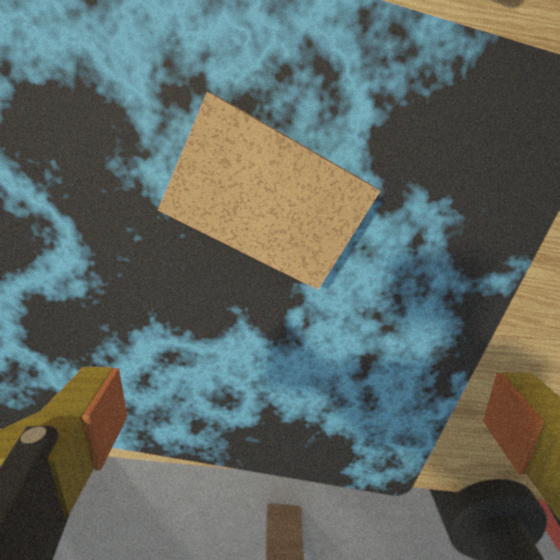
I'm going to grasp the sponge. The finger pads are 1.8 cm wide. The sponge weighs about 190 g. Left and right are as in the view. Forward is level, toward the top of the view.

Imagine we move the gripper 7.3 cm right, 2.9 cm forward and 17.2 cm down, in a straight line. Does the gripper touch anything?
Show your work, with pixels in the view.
Path of the gripper's tip: [307, 394] to [399, 189]
Height above the table: 16.7 cm to -0.5 cm
After 15.0 cm, a finger hits the sponge at [299, 222].
Answer: Yes.
